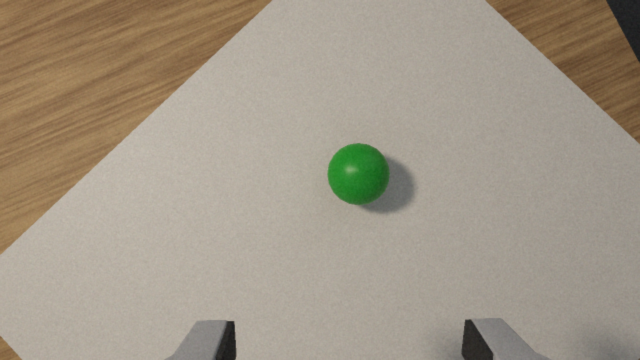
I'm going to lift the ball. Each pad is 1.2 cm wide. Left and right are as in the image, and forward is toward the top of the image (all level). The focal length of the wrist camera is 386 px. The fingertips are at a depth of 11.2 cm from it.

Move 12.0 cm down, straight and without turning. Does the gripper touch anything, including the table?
No

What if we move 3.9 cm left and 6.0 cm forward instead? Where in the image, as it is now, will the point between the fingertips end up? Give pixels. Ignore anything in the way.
(218, 134)

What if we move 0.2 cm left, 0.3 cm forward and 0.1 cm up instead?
(344, 328)

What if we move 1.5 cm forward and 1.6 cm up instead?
(354, 296)

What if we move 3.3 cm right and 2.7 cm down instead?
(433, 313)

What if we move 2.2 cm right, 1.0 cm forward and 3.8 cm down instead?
(397, 279)
